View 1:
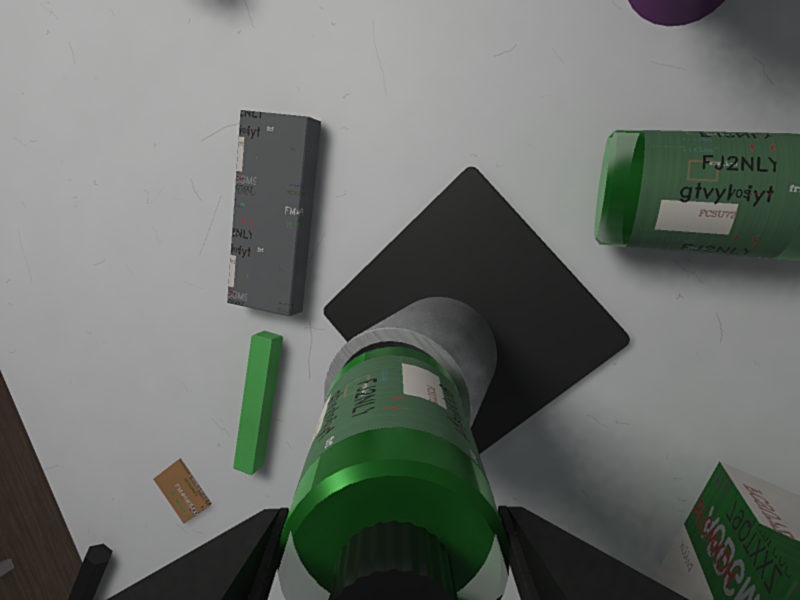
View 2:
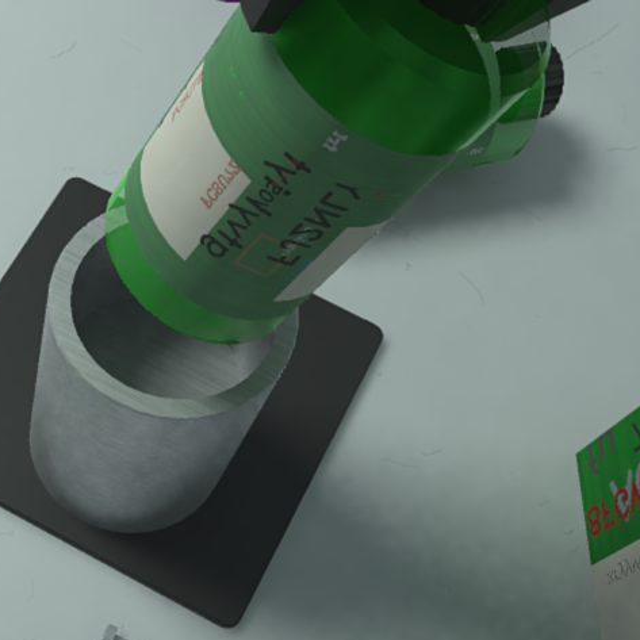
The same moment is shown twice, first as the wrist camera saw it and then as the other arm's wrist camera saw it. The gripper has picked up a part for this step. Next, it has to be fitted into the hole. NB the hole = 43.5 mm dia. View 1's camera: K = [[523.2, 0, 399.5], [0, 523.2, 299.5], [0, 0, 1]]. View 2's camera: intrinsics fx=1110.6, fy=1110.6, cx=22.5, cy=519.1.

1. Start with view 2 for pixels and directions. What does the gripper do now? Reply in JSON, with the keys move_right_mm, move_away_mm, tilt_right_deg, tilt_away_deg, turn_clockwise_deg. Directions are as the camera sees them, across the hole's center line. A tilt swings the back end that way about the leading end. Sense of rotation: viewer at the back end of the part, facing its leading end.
{"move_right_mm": -1.2, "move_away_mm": -4.4, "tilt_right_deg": -15, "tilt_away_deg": -9, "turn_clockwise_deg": 0}
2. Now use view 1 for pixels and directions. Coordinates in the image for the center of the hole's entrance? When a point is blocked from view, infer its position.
(394, 403)
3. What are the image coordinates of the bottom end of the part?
(393, 409)
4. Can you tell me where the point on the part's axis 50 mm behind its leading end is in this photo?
(393, 501)
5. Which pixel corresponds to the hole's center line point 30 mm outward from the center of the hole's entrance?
(362, 439)
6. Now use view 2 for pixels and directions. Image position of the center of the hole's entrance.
(174, 304)
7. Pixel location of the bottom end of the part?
(197, 256)
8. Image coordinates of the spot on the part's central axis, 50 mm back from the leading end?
(348, 79)
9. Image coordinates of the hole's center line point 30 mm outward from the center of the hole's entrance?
(203, 220)
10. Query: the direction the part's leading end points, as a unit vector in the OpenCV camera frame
[-0.35, 0.37, 0.86]
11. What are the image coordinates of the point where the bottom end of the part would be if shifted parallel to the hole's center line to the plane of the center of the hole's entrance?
(185, 289)
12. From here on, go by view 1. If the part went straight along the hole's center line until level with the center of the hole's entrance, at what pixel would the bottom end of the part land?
(404, 397)
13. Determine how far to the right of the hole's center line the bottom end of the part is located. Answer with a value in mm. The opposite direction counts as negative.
+4
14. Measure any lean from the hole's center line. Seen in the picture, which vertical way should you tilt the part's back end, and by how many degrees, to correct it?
Up, 2°
